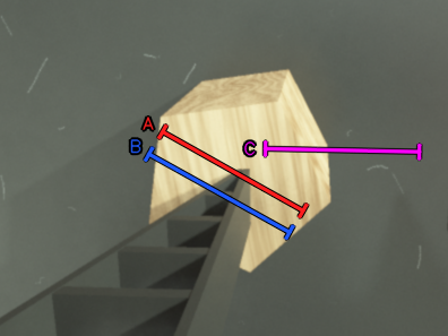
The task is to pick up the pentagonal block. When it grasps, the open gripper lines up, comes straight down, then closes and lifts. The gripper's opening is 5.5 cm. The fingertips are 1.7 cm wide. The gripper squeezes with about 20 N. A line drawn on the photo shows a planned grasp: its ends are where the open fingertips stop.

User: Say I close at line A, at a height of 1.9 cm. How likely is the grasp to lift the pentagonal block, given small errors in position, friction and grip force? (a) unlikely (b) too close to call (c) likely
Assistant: c
